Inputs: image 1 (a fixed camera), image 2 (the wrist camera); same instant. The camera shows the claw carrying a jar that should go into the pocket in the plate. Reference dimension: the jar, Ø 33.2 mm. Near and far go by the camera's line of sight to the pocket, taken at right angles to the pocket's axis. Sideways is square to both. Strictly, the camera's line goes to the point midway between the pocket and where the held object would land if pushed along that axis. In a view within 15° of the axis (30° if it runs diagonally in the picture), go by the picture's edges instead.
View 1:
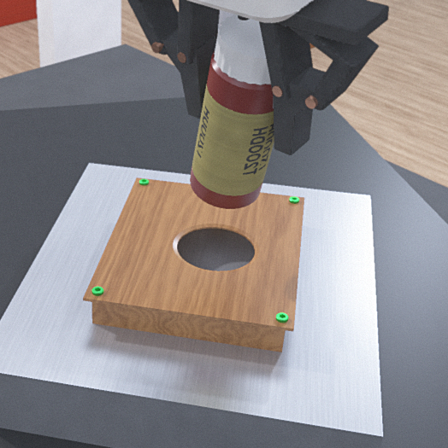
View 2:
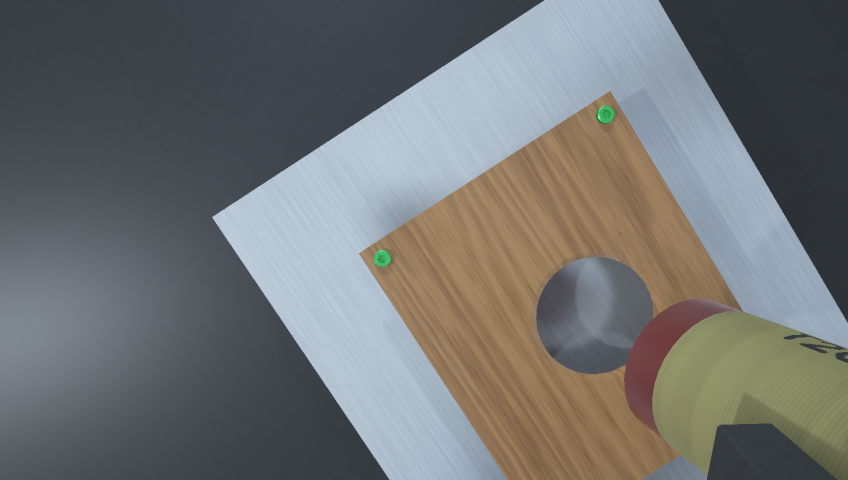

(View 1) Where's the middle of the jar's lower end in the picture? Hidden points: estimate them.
[224, 186]

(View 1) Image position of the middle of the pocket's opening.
[215, 246]

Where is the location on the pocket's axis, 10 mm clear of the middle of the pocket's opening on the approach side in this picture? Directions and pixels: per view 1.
[217, 230]

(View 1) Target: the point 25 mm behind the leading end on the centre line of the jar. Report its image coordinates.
[233, 146]

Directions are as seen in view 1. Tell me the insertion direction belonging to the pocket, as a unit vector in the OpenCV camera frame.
[-0.01, 0.84, 0.55]

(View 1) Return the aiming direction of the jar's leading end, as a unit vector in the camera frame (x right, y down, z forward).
[-0.08, 0.67, 0.74]

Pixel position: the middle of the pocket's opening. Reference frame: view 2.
[596, 316]

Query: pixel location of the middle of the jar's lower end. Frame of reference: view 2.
[678, 363]

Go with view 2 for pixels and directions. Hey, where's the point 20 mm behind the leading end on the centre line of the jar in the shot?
[760, 408]

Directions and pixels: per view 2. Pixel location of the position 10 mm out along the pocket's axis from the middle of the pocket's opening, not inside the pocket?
[610, 324]

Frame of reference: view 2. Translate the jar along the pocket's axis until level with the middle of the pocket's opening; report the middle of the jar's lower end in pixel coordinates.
[609, 324]

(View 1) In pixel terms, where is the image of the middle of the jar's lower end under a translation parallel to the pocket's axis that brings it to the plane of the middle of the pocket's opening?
[219, 252]

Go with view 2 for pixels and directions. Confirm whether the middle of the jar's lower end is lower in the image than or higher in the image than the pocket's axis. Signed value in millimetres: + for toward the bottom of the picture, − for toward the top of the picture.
0.3

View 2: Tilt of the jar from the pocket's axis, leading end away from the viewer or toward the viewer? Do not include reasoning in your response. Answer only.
Toward

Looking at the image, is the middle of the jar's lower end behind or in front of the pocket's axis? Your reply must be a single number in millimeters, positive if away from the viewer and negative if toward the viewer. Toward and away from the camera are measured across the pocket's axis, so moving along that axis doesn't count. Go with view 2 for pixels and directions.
5.0

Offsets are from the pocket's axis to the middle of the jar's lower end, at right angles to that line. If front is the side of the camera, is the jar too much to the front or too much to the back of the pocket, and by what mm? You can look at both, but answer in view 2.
Too much to the back, 5.0 mm.
